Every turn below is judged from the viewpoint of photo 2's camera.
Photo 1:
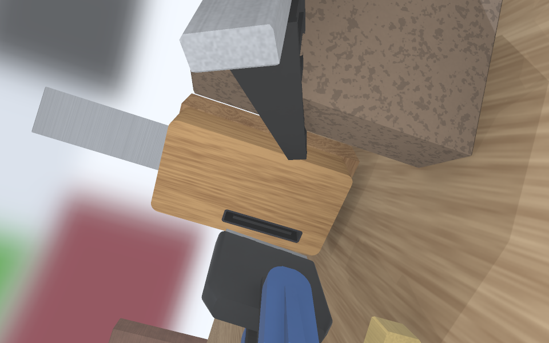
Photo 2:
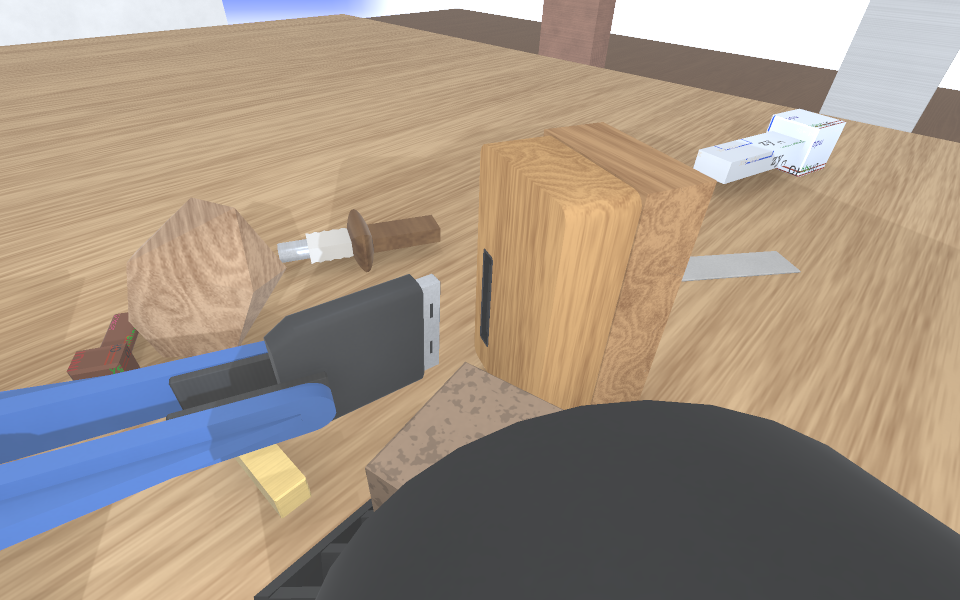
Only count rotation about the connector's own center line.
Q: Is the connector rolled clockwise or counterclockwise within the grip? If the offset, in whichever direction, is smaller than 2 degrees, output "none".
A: clockwise
